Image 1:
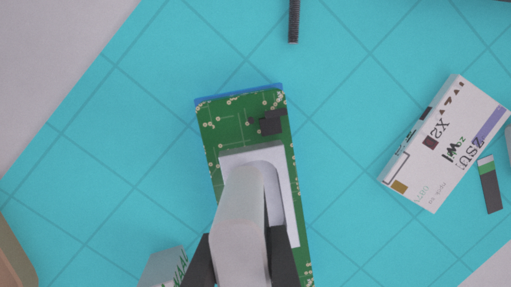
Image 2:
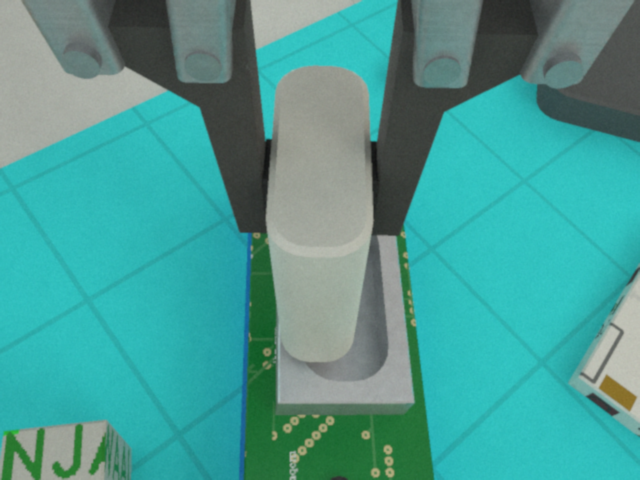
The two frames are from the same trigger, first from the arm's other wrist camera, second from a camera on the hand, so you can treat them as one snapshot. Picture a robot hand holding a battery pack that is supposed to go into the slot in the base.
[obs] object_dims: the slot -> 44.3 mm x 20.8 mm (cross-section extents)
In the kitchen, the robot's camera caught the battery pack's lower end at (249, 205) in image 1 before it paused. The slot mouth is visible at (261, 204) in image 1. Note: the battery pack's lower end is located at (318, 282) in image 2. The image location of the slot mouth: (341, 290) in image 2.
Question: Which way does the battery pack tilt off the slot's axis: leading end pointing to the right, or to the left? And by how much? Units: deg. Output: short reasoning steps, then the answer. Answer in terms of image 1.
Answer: Leading end at (249, 205)
50 mm back along its center line: (242, 278)
If it were straight, that would be at (258, 276)
The difference has a component of 16.1 px to the left
At about 3.23 px/mm, that's 16.1 / 3.23 = 5.0 mm
Its back end leans asin(5.0 / 50) = 6° that way, so its leading end points to the right
So: Right, 6°
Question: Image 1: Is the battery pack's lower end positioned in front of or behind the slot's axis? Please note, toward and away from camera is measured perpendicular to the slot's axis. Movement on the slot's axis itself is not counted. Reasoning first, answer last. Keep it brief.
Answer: Image 1: leading end at (249, 205), slot at (261, 204)
Image 2: leading end at (318, 282), slot at (341, 290)
Let g be the gap along the axis, d the offset away from image 1's camera, and s the offset to the right in image 1
s ≈ -5.8 mm
In image 1 it looks -0.8 mm out along the axis: 0.44 g + 0.9 d + 0.04 s = -0.8
In image 2 it looks 0.1 mm out along the axis: 0.45 g - 0.85 d + 0.28 s = 0.1
Solving: g = 1.4 mm, d = -1.3 mm
So: In front
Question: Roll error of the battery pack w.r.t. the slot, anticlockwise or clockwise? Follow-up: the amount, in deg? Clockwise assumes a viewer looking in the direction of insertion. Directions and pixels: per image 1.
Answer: Clockwise, 3°
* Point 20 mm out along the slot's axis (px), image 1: (266, 225)
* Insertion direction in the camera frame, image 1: [-0.08, -0.24, 0.97]
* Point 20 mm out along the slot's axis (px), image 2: (354, 251)
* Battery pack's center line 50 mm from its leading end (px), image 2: (321, 149)
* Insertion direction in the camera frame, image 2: [-0.11, 0.50, 0.86]
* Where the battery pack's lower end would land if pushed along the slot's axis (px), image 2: (317, 285)
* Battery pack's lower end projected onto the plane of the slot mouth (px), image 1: (249, 204)
